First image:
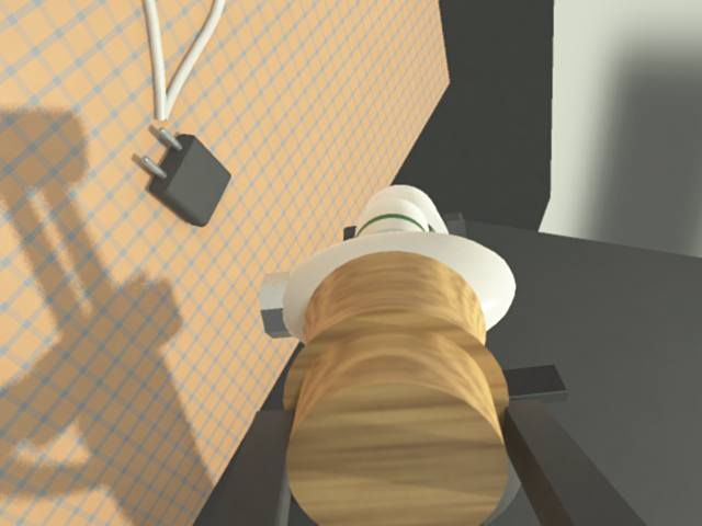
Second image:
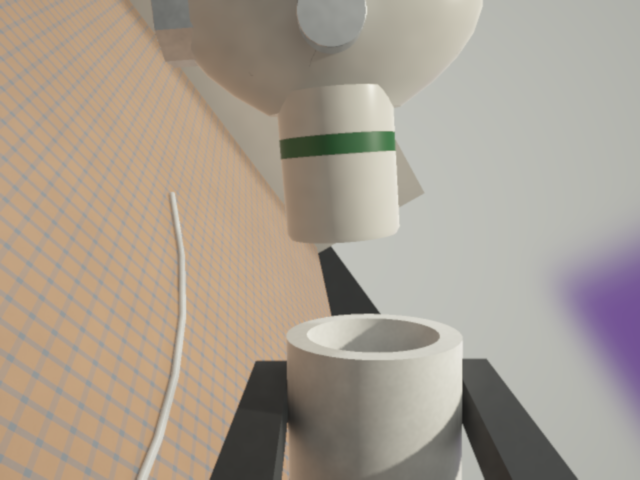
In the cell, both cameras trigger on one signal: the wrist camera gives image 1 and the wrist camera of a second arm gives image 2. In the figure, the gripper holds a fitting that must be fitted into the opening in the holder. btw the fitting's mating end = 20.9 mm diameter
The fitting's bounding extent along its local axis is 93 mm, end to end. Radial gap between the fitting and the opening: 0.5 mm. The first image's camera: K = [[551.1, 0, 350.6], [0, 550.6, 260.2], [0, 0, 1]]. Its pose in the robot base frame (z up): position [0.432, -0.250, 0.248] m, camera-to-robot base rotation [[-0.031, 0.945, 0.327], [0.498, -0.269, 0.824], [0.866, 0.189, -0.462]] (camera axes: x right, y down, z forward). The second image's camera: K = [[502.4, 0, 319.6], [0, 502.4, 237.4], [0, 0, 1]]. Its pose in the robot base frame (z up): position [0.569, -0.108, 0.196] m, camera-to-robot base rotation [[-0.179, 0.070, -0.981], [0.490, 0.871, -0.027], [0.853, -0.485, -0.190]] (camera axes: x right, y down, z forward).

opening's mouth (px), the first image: [406, 249]
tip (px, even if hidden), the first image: [391, 231]
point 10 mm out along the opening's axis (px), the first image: [409, 259]
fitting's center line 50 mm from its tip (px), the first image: [393, 316]
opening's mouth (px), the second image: [372, 333]
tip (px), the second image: [343, 234]
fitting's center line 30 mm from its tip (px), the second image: [332, 68]
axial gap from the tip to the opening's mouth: 15.9 mm
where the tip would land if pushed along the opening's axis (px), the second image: [344, 318]
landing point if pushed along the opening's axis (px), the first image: [389, 217]
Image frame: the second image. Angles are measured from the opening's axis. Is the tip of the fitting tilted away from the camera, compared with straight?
Yes
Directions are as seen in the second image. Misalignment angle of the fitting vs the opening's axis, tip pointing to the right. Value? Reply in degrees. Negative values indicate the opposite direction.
3
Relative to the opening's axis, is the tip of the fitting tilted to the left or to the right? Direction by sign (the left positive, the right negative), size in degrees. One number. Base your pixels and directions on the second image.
-3
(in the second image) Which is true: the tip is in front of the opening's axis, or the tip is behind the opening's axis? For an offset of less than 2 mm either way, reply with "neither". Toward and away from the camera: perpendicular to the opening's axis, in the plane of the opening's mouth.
behind
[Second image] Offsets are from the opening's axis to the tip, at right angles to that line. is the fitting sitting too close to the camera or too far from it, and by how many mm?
too far from the camera, 11.1 mm
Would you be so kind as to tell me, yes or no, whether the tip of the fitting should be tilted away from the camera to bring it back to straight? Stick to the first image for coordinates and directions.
Yes
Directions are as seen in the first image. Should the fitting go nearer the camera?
No
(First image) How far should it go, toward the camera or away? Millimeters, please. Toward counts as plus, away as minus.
-11.8 mm
